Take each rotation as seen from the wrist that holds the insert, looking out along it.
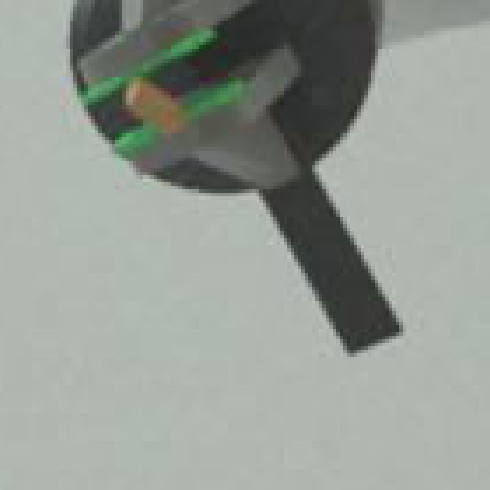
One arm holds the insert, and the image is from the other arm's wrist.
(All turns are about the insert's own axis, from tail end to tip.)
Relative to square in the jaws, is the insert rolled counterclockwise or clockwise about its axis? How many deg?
Clockwise, 26 degrees

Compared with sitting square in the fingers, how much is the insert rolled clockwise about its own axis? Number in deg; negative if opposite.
26
